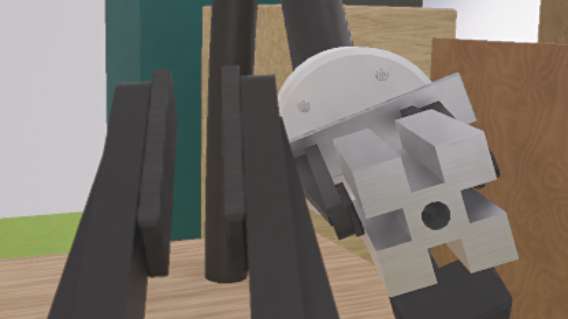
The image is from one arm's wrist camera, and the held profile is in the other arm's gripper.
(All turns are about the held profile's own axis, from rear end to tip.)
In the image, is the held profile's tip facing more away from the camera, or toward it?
toward

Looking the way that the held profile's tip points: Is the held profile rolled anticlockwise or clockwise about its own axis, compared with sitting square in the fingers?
anticlockwise
